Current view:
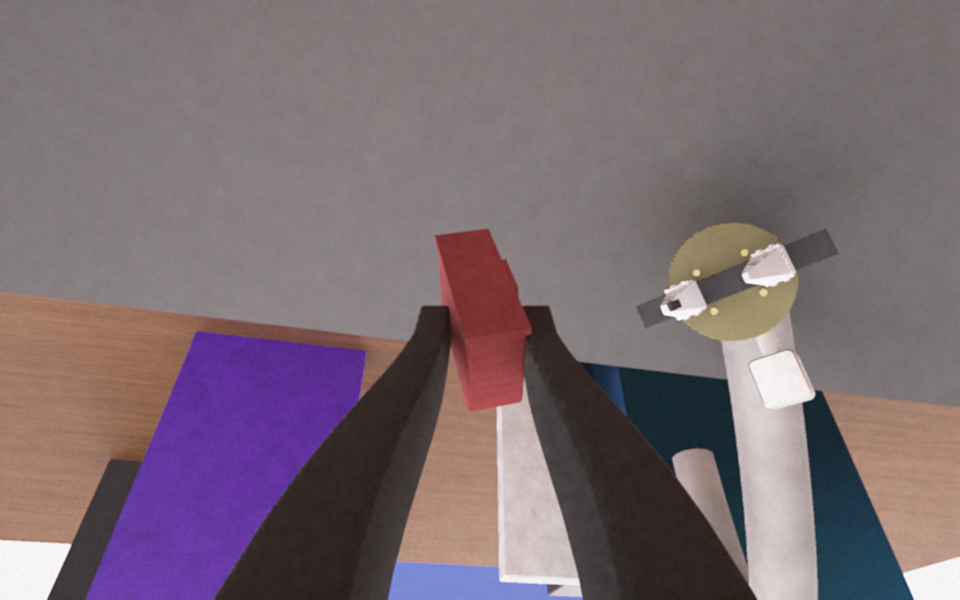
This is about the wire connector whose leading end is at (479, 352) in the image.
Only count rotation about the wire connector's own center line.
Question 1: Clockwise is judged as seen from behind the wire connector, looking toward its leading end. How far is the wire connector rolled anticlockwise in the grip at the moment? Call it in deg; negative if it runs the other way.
13
